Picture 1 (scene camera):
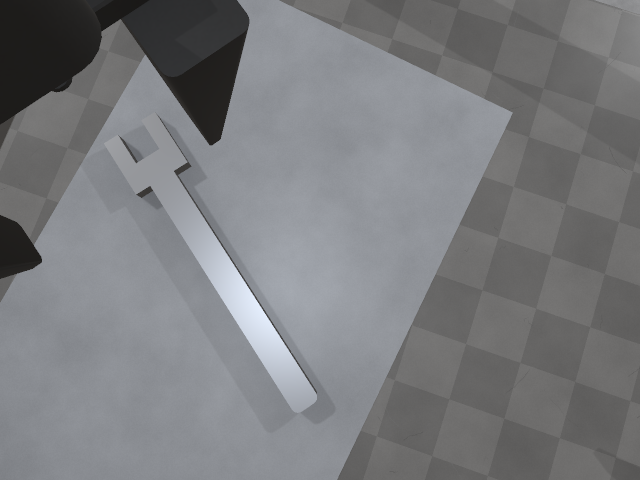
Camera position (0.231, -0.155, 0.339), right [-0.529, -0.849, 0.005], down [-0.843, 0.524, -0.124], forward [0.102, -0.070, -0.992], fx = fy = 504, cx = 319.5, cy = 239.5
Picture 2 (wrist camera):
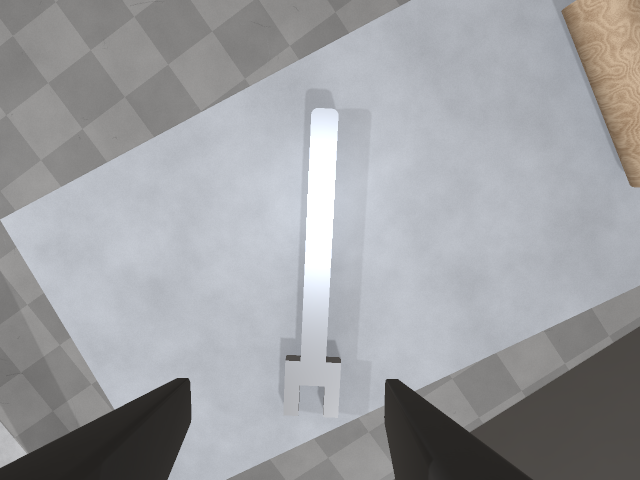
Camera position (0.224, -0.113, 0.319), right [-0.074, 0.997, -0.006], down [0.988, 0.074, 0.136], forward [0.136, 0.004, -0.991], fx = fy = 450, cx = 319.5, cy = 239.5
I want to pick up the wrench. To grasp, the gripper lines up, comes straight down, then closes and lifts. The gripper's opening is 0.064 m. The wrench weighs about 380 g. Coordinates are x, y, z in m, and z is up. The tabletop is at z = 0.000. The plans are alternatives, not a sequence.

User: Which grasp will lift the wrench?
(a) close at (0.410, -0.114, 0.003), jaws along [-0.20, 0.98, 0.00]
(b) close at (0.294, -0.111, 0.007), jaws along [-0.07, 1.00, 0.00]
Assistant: (b)

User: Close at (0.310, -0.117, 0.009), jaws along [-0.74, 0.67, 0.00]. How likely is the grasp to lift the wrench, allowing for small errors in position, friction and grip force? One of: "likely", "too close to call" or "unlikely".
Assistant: unlikely

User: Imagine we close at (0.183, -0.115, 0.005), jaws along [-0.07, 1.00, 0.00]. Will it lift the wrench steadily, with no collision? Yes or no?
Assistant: No

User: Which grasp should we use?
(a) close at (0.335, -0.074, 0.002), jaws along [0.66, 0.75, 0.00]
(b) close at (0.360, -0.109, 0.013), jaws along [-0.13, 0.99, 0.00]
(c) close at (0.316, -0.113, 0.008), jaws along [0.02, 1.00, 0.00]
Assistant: (c)

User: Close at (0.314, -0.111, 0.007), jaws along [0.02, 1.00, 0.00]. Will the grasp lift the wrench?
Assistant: Yes

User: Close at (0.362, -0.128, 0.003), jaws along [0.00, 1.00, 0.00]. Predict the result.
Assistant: A finger hits the wrench on the way in.
